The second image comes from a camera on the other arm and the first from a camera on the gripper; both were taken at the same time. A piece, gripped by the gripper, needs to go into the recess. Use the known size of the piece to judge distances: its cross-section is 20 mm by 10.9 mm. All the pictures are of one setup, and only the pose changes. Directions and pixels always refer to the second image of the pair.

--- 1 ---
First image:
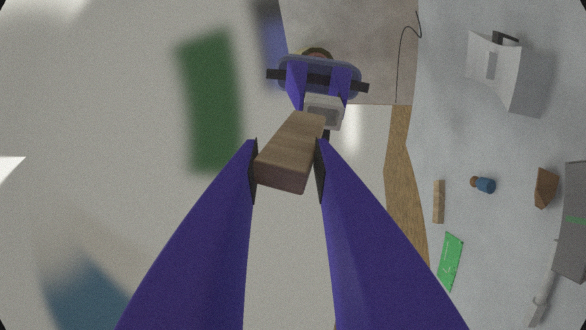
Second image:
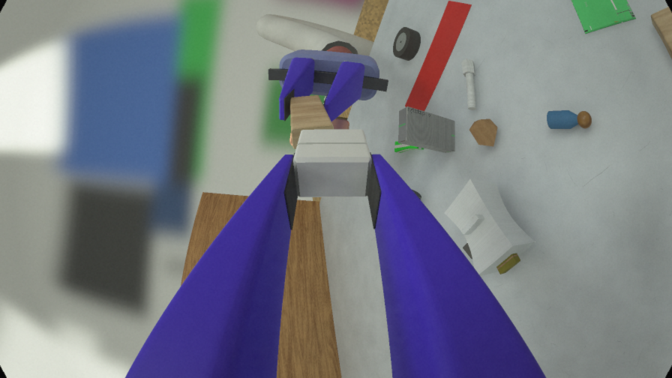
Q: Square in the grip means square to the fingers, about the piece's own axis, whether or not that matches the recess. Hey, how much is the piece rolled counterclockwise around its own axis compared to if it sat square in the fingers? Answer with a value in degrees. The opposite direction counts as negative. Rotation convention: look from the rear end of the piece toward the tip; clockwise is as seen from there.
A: -6.5
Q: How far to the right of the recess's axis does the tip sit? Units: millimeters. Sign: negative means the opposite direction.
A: -9.1
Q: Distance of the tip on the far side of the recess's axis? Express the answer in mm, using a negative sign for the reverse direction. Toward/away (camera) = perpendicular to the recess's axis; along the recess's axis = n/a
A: 0.9
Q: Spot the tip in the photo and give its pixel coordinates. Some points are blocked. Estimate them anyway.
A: [313, 137]
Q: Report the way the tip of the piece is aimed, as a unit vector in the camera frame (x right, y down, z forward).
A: [0.18, 0.59, -0.79]

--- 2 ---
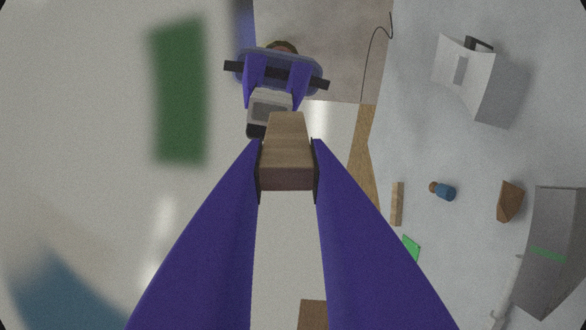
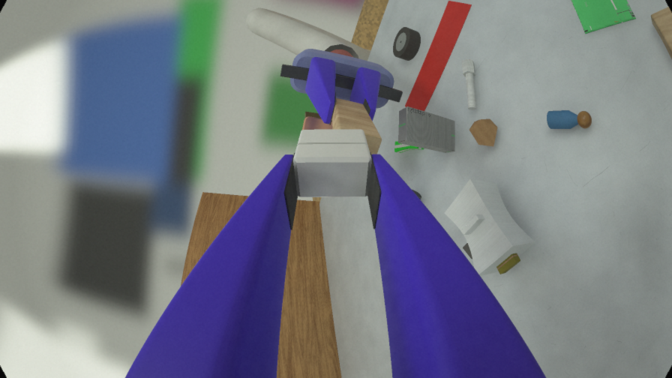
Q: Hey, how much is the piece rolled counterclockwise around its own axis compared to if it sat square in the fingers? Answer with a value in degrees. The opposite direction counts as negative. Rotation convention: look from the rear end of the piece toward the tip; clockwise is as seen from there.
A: 0.0
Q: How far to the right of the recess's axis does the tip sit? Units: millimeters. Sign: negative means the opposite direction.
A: 11.2
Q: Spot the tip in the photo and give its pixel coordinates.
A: [358, 144]
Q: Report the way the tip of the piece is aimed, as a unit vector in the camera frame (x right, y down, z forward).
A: [0.03, 0.57, -0.82]

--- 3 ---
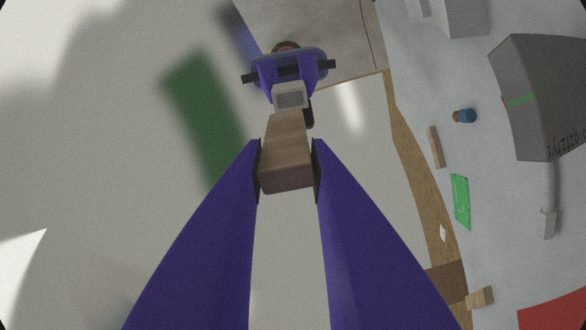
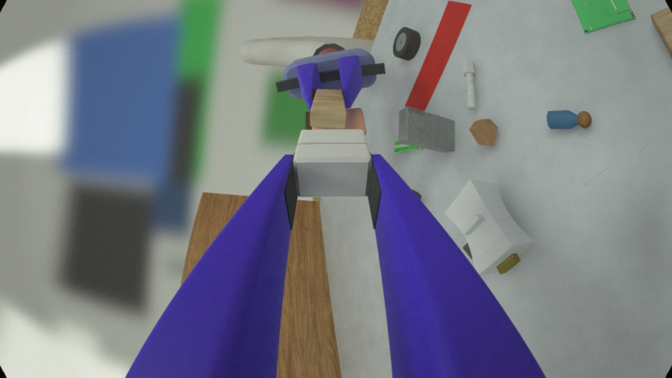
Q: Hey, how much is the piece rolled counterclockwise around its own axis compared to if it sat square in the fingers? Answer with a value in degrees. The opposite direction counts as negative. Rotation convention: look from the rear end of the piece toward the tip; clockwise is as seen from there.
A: 13.6
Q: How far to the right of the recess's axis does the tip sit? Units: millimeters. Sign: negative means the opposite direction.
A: -2.4
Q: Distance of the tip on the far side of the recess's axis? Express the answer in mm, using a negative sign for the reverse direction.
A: 0.1
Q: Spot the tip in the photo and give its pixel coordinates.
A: [328, 118]
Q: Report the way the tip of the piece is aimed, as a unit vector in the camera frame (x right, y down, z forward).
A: [0.02, 0.58, -0.82]

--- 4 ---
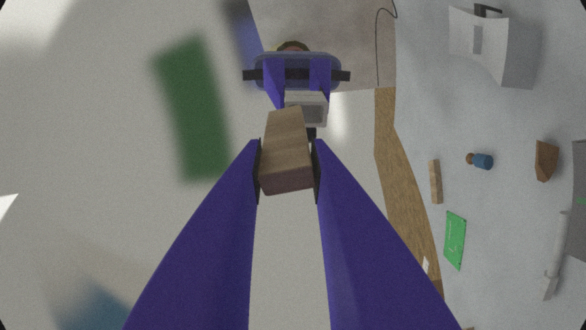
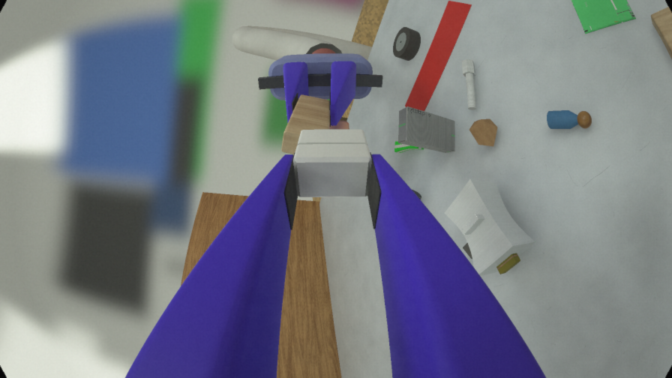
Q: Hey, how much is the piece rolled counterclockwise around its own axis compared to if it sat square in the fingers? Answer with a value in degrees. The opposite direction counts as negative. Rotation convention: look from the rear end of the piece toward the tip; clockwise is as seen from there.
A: 13.7
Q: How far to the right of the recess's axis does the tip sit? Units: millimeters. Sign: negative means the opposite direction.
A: -12.2
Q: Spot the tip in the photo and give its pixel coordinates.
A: [304, 145]
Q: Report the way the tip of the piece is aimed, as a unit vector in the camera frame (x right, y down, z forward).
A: [0.01, 0.62, -0.79]

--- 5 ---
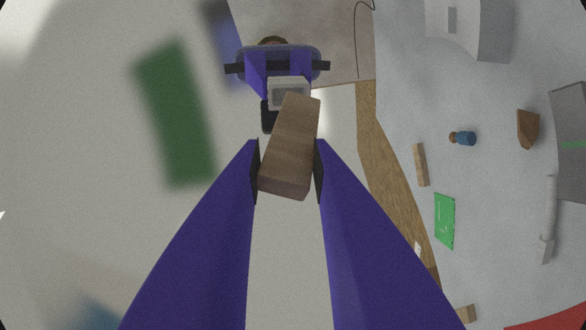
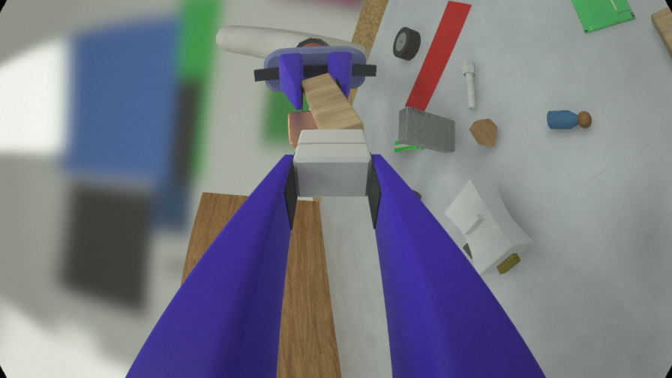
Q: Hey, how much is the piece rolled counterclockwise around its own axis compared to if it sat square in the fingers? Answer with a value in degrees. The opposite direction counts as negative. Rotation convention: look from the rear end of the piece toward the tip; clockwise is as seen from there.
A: -11.3
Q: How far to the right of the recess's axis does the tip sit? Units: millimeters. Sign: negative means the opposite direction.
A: 6.0
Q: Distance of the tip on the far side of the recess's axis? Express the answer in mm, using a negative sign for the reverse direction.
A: 1.0
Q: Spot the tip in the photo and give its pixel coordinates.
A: [345, 136]
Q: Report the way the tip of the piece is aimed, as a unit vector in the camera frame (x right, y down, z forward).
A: [0.29, 0.76, -0.58]
